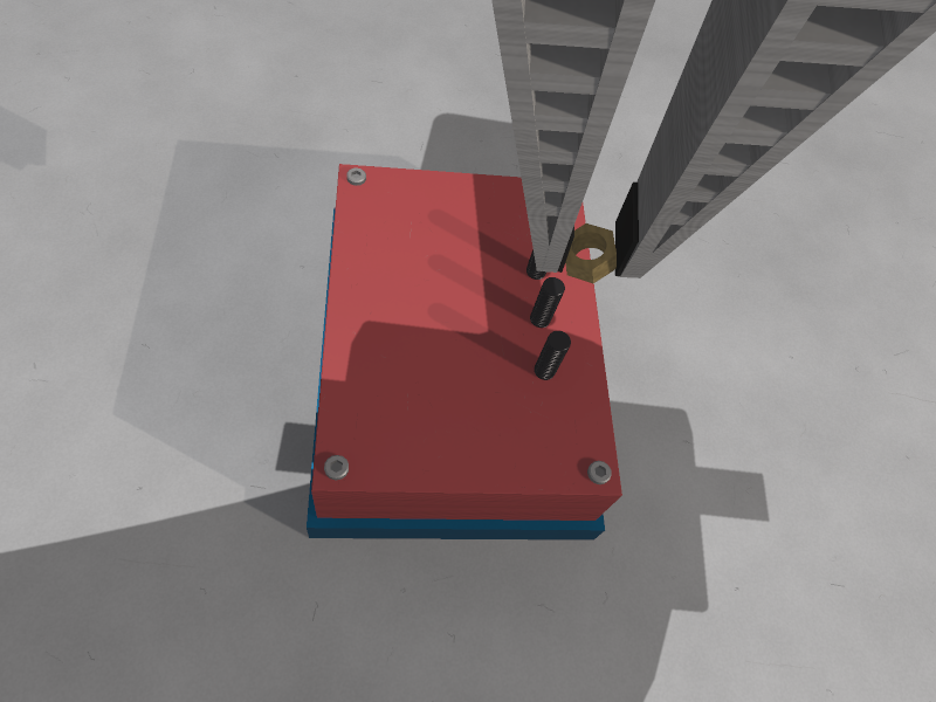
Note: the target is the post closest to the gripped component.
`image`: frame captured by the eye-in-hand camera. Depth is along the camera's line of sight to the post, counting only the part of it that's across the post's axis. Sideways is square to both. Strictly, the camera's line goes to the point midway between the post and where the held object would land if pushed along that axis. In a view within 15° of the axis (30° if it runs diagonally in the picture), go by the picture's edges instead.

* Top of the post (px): [559, 340]
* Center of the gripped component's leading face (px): [590, 261]
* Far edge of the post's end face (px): [563, 331]
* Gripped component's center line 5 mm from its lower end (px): [589, 246]
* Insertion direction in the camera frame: [-0.13, 0.48, 0.87]
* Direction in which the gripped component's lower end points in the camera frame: [0.19, 0.48, 0.86]
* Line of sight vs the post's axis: 33 degrees
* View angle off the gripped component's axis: 36 degrees
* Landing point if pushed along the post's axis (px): [546, 352]
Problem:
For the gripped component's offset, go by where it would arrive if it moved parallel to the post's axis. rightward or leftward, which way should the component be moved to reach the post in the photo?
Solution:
rightward
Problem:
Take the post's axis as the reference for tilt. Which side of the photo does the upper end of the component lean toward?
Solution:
The left.
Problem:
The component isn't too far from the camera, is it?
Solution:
No, it isn't.
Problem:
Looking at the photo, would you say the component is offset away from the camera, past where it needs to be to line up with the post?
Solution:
No
